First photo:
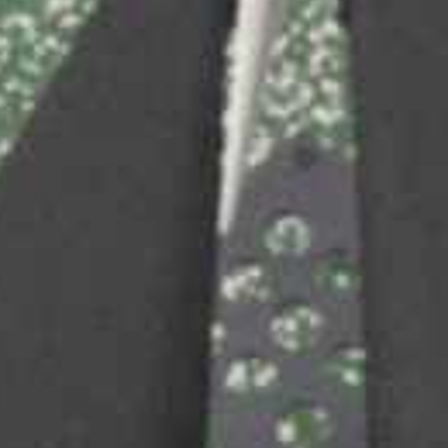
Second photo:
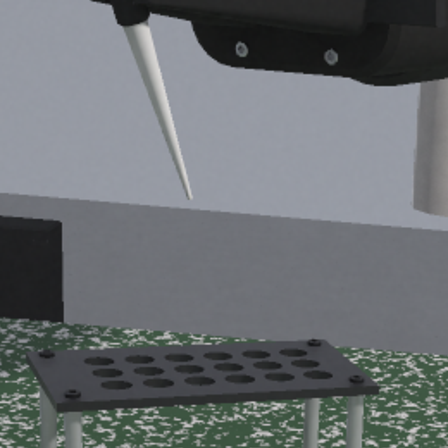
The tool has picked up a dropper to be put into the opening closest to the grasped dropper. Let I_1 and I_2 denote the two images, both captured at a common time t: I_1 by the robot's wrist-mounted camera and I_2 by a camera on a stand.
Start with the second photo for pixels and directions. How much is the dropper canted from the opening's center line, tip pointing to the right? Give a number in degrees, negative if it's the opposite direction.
+17
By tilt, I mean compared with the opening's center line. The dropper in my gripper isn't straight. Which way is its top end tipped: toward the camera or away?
Toward the camera.
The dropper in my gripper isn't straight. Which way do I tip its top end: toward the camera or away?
Away from the camera.
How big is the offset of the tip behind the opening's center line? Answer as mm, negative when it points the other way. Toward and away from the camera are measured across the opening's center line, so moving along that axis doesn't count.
-0.6
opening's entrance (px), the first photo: (250, 378)
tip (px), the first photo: (225, 229)
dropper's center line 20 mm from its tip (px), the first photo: (243, 122)
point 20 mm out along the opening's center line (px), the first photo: (242, 330)
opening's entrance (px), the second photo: (189, 369)
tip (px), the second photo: (190, 199)
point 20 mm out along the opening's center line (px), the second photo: (189, 305)
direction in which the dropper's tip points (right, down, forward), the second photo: [0.20, 0.85, 0.49]
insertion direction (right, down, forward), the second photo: [-0.08, 0.93, 0.35]
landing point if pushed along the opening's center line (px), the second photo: (188, 369)
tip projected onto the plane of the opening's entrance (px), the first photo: (250, 374)
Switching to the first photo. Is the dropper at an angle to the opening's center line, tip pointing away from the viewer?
no
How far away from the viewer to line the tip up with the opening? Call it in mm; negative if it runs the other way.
-0.7
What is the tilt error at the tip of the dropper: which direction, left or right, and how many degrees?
Left, 14°
